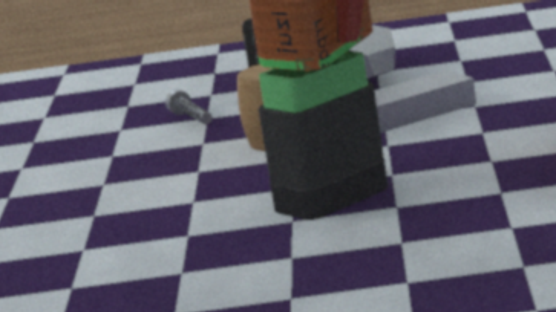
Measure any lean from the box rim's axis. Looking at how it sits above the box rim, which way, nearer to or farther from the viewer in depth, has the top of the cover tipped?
Toward the viewer

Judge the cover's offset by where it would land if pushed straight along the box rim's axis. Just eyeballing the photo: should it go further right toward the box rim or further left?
It should go further left.

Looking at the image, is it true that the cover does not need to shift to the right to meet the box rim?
Yes

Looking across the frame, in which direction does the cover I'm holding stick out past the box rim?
To the right.

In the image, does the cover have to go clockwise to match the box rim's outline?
Yes.

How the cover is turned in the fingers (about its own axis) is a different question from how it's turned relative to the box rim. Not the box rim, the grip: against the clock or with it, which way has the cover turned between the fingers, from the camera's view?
against

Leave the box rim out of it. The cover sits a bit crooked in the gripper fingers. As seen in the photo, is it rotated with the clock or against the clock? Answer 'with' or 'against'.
against

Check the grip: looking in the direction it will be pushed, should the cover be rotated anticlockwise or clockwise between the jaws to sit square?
It should be rotated clockwise between the jaws.
